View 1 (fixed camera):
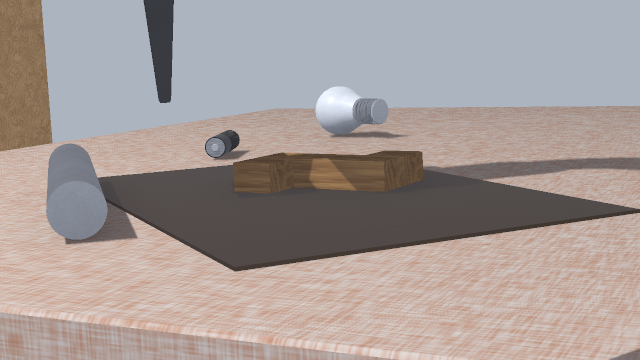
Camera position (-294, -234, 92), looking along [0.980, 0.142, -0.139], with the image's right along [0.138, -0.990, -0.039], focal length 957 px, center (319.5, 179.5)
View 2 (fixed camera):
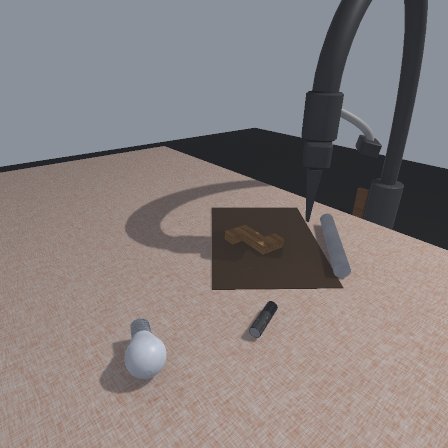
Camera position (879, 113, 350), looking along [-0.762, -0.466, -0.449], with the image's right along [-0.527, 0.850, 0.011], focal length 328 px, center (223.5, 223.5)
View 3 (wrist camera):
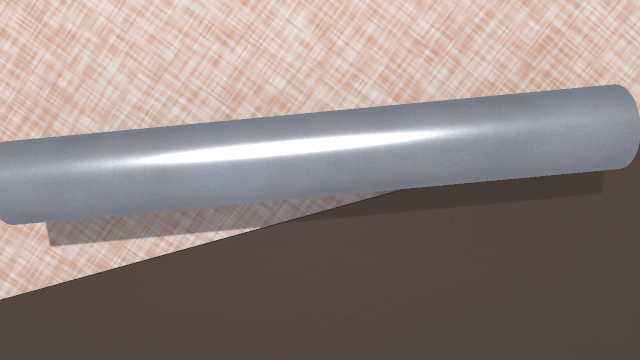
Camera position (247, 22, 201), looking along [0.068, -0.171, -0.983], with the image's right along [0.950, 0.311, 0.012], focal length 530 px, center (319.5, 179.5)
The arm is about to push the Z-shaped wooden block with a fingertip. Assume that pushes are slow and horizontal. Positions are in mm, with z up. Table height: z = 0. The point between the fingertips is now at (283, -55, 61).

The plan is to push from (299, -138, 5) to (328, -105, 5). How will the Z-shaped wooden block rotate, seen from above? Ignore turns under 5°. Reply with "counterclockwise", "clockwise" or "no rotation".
clockwise
